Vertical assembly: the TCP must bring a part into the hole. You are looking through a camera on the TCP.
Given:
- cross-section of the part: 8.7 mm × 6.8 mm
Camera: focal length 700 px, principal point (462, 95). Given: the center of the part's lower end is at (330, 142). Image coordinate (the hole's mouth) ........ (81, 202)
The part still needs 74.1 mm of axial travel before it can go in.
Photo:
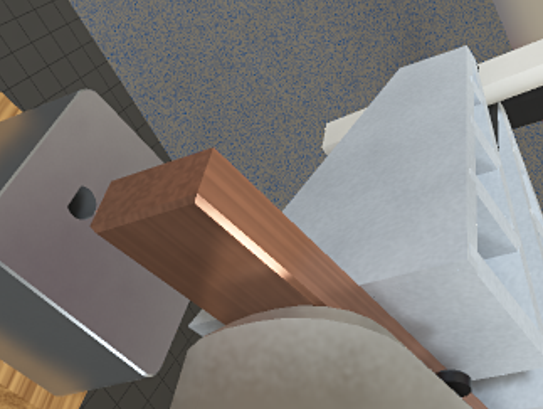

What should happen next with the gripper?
Swing the part's back end 3° toward the bottom of the picture, pivoting on its leading end. Twist it 6° clockwise, as seen from its back end. Move the part 4.4 mm toward the top of the picture and 2.9 mm to the far side. Then slide it straight in.
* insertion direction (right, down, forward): [-0.91, 0.29, 0.30]
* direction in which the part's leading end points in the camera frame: [-0.89, 0.33, 0.32]
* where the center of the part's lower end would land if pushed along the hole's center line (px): (77, 222)
